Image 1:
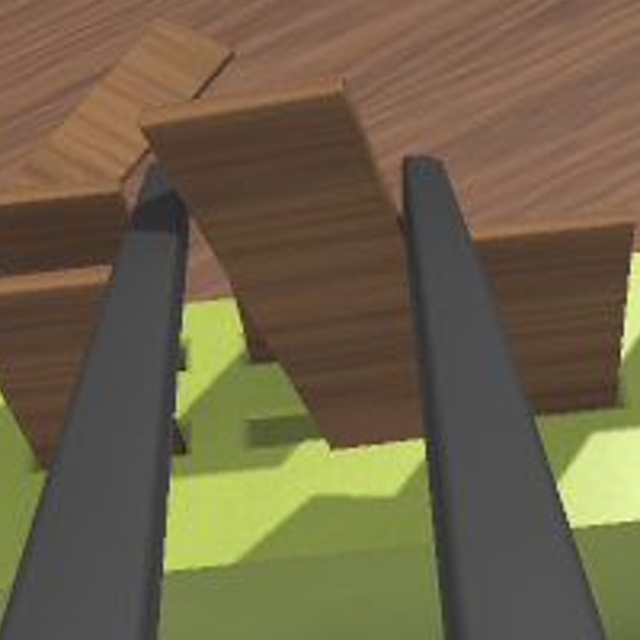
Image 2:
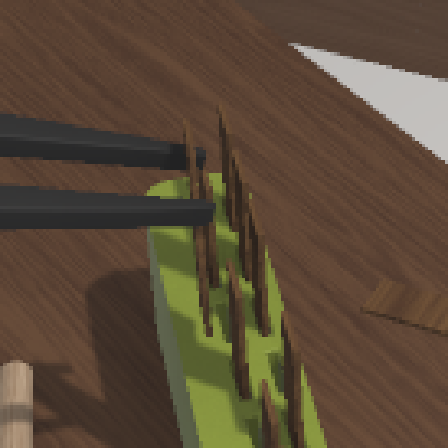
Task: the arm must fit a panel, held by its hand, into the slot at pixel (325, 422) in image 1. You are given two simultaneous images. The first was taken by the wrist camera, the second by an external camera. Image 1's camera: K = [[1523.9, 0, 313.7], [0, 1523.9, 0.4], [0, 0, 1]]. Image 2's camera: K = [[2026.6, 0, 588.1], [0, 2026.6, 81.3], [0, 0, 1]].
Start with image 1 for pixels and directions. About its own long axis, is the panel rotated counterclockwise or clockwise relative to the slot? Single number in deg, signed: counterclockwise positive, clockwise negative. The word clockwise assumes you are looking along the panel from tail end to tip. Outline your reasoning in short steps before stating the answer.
Across its tip, its midline runs from (331, 443) to (482, 423)
Matched to the slot, that would run from (331, 446) to (481, 419)
So it's rolled about 3° clockwise
Answer: -3

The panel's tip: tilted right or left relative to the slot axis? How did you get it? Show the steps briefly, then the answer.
Tip at (406, 433)
50 mm back along its center line: (289, 199)
If it were straight, that would be at (376, 188)
The difference has a component of 87.3 px left
At about 11.01 px/mm, that's 87.3 / 11.01 = 7.9 mm
Its tail end leans asin(7.9 / 50) = 9° that way, so its tip points right
Answer: right

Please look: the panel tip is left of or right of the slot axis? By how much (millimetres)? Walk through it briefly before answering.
Tip at (406, 433), slot at (325, 422)
Gap along the axis ≈ 9.7 mm
Pushed straight in, it lands at (410, 469)
Its miss has a component of 76.7 px right
Scale that way ≈ 8.23 px/mm
Offset = 76.7 / 8.23 = 9.3 mm
Answer: 9.3 mm right

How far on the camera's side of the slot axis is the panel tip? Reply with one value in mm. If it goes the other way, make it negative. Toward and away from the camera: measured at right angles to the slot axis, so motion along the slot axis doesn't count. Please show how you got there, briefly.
Image 1: tip at (406, 433), slot at (325, 422)
Image 2: tip at (206, 321), slot at (226, 321)
Let g be the gap along the axis, d the offset away from image 1's camera, and s the offset to the right in image 1
s ≈ 9.3 mm
In image 1 it looks -3.2 mm out along the axis: 0.44 g + 0.9 d - 0.05 s = -3.2
In image 2 it looks 0.4 mm out along the axis: 0.76 g + 0.12 d - 0.64 s = 0.4
Solving: g = 9.6 mm, d = -7.7 mm
Answer: 7.7

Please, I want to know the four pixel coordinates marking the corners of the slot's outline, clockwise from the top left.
(246, 417), (401, 400), (404, 427), (248, 444)

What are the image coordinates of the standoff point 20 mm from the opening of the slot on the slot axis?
(308, 343)

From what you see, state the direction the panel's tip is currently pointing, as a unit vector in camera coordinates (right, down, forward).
[0.26, 0.63, 0.73]

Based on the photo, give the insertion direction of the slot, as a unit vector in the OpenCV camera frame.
[0.10, 0.66, 0.75]

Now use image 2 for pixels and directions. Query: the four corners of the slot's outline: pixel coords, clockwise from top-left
(215, 302), (226, 300), (237, 339), (225, 342)

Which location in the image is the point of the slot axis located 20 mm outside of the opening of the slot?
(222, 272)

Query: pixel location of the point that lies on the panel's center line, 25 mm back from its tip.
(199, 251)

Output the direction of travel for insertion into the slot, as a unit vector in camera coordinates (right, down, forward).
[-0.04, 0.82, 0.56]

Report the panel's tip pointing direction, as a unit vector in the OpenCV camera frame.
[0.00, 0.90, 0.43]

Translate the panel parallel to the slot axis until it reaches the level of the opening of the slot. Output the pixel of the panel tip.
(208, 345)
